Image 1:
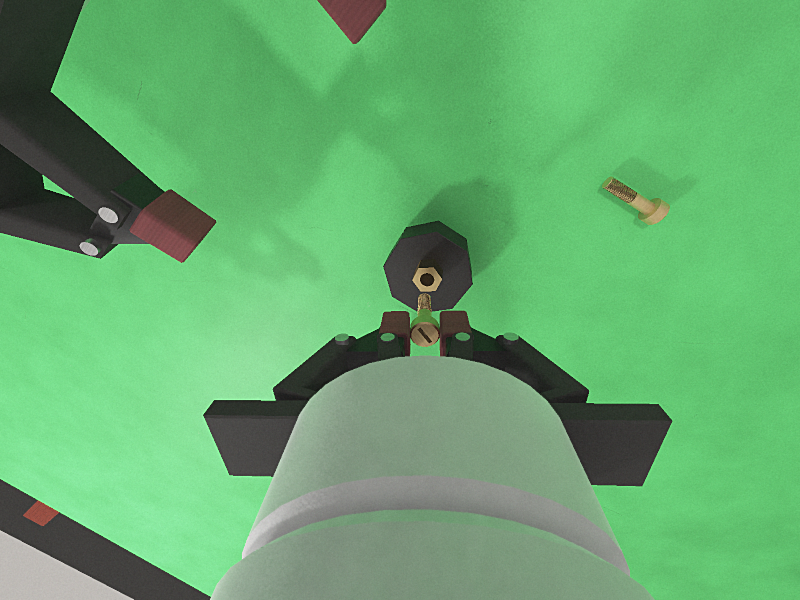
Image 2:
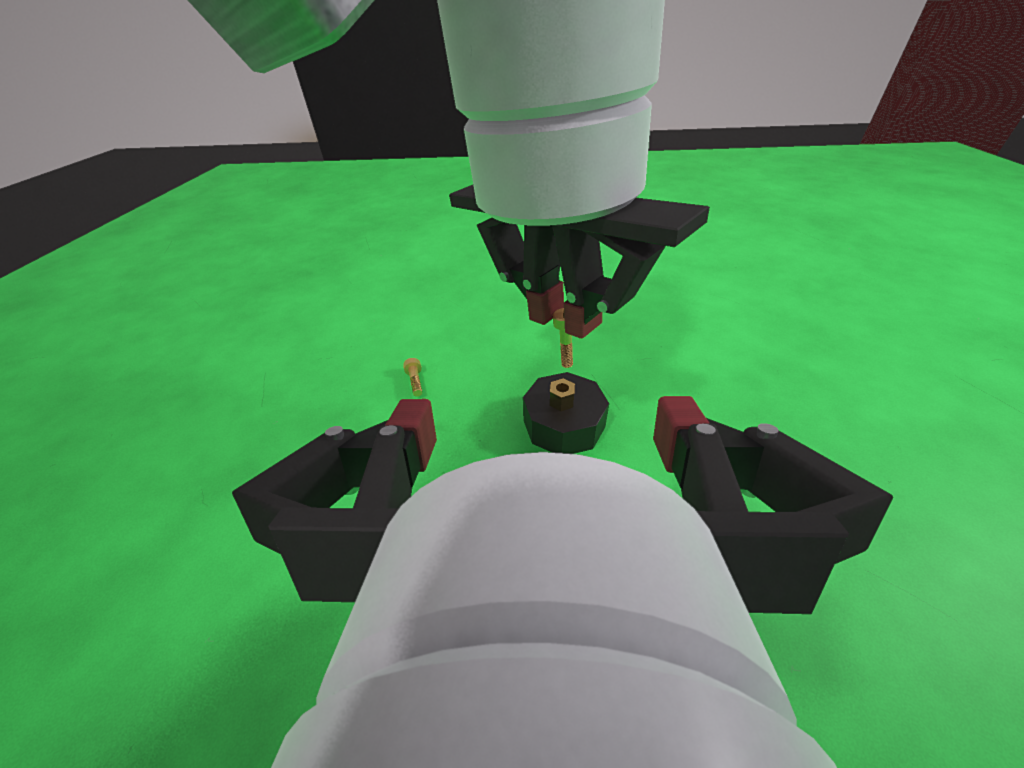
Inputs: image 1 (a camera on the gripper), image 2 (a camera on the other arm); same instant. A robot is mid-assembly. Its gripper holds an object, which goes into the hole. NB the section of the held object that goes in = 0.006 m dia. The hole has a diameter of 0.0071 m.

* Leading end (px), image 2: [567, 364]
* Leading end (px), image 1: [424, 298]
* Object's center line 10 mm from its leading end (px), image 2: [566, 348]
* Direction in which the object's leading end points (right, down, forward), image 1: [0.06, -0.47, 0.88]
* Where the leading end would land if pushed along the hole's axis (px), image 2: [565, 384]
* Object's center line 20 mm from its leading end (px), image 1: [424, 321]
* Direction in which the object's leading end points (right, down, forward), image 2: [0.12, 0.76, 0.64]
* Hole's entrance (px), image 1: [427, 279]
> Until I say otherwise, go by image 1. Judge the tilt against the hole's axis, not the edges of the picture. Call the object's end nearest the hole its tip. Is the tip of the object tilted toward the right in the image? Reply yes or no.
no
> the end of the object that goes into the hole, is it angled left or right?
left
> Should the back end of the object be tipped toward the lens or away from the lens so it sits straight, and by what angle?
Away from the lens, 2°
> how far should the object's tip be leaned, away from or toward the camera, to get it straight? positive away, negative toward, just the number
-2°
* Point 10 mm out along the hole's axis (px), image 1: [425, 289]
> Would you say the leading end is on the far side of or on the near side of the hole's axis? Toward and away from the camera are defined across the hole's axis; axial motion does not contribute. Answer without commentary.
Far side
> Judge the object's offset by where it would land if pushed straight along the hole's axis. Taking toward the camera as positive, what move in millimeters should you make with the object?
3 mm
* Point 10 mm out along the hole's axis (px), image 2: [563, 373]
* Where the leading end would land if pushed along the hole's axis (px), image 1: [426, 285]
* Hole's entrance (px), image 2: [562, 387]
